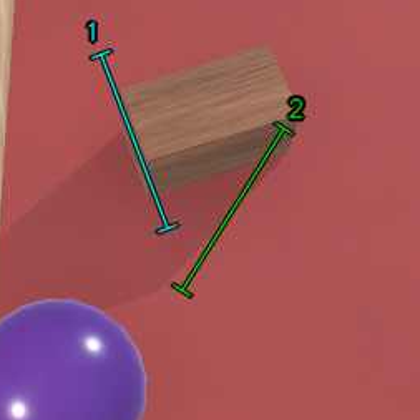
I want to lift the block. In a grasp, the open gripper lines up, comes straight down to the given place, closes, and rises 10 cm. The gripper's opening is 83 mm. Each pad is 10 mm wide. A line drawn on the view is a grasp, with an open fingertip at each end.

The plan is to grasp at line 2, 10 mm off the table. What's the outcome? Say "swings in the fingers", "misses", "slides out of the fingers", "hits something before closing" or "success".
hits something before closing
